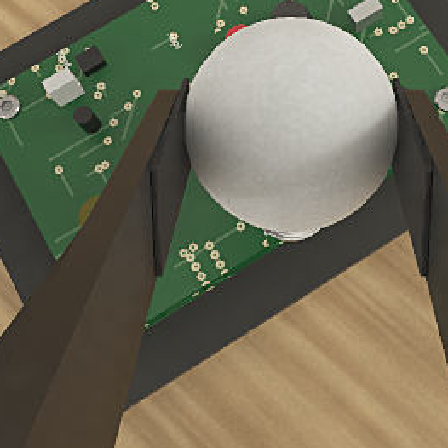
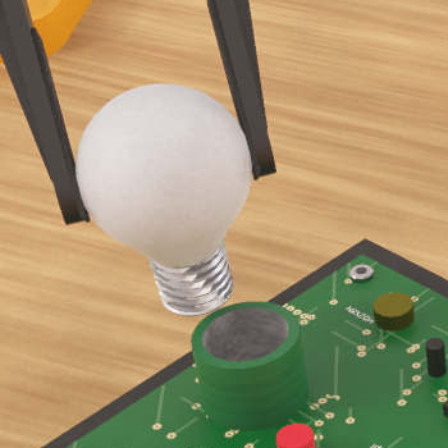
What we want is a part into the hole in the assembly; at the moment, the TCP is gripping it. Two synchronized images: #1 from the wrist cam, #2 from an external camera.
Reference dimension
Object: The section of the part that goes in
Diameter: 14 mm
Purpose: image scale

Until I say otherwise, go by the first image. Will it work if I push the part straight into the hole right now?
Not yet. Tilt the part's tail end 6 deg to the left and 7 deg nearer to the camera, pivoting on its bottom. Shift the part 1.8 mm to the left and 15.7 mm further from the camera. Then slide it straight in.
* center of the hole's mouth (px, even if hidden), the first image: [256, 125]
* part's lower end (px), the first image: [291, 203]
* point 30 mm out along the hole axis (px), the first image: [236, 65]
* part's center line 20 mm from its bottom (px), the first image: [291, 156]
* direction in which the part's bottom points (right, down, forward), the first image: [0.00, 0.48, 0.88]
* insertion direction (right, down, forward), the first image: [0.06, 0.35, 0.93]
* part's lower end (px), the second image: [197, 291]
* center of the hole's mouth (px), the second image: [245, 334]
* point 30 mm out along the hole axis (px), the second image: [223, 200]
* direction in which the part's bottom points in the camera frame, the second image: [0.00, 0.73, 0.69]
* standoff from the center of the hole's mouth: 1.1 mm
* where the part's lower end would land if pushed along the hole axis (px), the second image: [198, 296]
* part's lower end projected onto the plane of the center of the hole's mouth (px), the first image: [291, 205]
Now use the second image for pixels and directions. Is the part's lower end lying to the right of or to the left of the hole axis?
left
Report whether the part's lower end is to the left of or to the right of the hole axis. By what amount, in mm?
7.2 mm left
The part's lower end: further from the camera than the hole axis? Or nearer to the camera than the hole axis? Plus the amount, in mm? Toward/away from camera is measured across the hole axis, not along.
14.0 mm further
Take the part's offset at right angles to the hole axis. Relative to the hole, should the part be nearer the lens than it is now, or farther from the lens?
Nearer
